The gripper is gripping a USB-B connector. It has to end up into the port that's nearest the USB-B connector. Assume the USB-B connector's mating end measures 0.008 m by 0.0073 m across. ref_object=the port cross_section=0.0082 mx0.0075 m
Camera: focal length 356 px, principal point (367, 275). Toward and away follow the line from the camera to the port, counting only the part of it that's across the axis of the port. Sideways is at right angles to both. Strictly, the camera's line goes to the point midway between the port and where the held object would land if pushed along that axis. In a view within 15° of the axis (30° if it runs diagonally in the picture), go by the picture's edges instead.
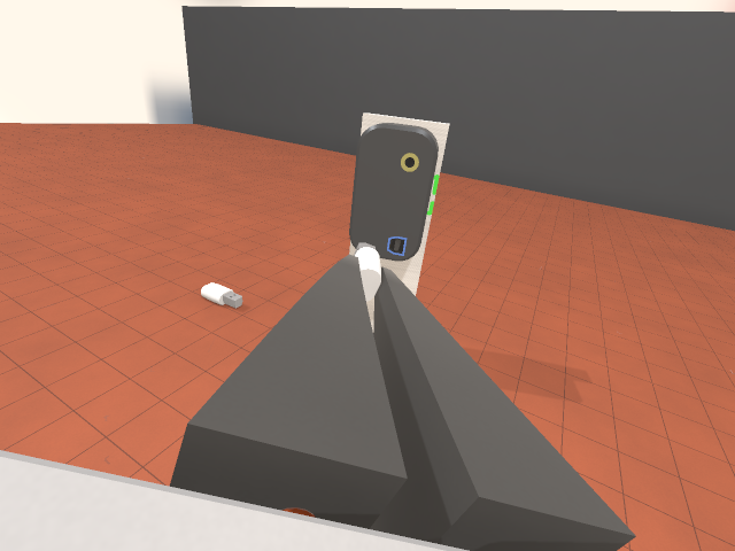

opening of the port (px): (396, 245)
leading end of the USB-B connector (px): (364, 251)
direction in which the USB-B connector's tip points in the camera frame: [-0.02, -0.46, 0.89]
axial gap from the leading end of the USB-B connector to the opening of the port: 33.8 mm
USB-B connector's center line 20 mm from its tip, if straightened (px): (353, 269)
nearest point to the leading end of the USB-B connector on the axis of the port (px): (386, 271)
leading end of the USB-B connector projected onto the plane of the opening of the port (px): (377, 228)
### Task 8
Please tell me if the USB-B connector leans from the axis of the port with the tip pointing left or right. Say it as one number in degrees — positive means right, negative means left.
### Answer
-13
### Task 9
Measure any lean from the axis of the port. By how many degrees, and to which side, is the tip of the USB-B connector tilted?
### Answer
13° to the left
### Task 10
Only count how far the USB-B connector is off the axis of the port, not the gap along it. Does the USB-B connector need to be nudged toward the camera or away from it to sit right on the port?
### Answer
Away from it
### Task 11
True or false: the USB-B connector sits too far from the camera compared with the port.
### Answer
False
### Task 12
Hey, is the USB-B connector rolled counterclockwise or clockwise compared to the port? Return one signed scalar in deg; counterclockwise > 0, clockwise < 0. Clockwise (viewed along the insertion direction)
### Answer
-17
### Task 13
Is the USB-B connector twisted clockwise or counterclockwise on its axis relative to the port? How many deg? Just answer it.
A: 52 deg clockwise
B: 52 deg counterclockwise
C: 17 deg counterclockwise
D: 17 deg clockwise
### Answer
D
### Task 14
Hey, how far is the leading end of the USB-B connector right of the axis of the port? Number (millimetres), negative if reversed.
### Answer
-12.8
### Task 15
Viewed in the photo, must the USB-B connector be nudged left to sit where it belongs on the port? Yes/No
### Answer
No
